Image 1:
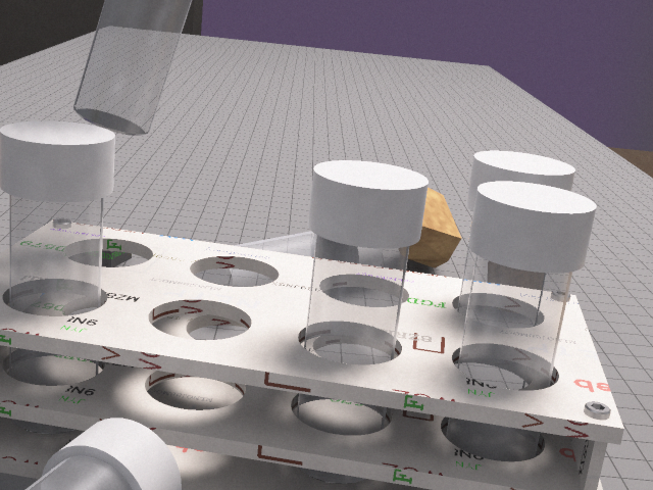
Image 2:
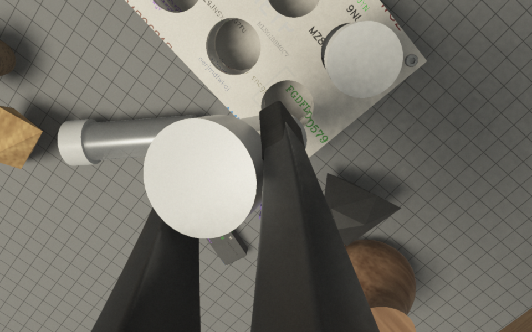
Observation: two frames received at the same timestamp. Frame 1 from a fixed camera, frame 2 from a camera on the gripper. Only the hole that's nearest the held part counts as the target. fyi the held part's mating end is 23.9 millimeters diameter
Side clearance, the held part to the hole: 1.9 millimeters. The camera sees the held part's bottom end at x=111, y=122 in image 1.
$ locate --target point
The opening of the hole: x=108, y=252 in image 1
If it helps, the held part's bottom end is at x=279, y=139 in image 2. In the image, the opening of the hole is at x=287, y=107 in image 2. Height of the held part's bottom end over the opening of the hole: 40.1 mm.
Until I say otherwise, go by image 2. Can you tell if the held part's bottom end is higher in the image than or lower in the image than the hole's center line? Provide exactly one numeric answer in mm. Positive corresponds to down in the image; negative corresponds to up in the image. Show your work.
Tip at x=279, y=139, hole at x=287, y=107
Gap along the axis ≈ 40.1 mm
Pushed straight in, it lands at x=282, y=118
Its miss has a component of 11.3 px down in the image
Scale that way ≈ 1.88 px/mm
Offset = 11.3 / 1.88 = 6.0 mm
So: 6.0
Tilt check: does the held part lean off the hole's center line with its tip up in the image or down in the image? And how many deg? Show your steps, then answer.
Tip at x=279, y=139
50 mm back along its center line: x=242, y=158
If it were straight, that would be at x=274, y=184
The difference has a component of 23.4 px up in the image
At about 3.01 px/mm, that's 23.4 / 3.01 = 7.8 mm
Its rear end leans asin(7.8 / 50) = 9° that way, so its tip points down in the image
So: 9° down
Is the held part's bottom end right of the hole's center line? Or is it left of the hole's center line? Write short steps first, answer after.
Tip at x=279, y=139, hole at x=287, y=107
Gap along the axis ≈ 40.1 mm
Pushed straight in, it lands at x=282, y=118
Its miss has a component of 4.5 px left
Scale that way ≈ 1.91 px/mm
Offset = 4.5 / 1.91 = 2.4 mm
So: Left
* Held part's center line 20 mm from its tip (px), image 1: x=130, y=60
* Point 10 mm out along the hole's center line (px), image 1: x=109, y=221
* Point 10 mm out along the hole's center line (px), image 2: x=287, y=111
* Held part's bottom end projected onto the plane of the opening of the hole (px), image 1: x=106, y=245
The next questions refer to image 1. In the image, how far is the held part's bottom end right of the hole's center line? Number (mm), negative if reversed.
-0.7
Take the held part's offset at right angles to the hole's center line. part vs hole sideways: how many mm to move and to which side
0.7 mm, right
